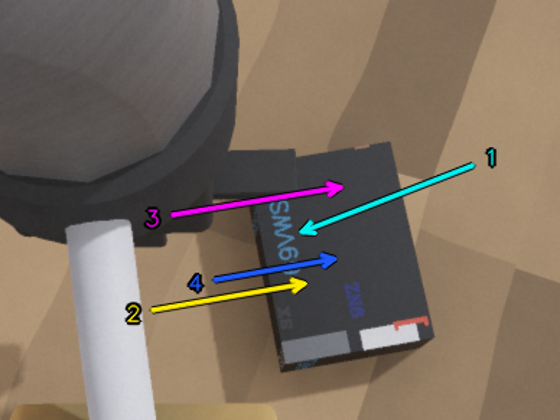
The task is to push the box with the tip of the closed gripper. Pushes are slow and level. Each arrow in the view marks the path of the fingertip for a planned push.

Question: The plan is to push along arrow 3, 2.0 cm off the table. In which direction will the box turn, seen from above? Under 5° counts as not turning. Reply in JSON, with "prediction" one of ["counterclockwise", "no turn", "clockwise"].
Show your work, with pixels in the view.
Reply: The push goes from [172, 214] to [340, 187].
In the view, it goes mostly right.
The center of mass is at [334, 258].
The push's line passes above the center of mass.
Pushing right, above the center of mass, turns it clockwise.
Answer: {"prediction": "clockwise"}
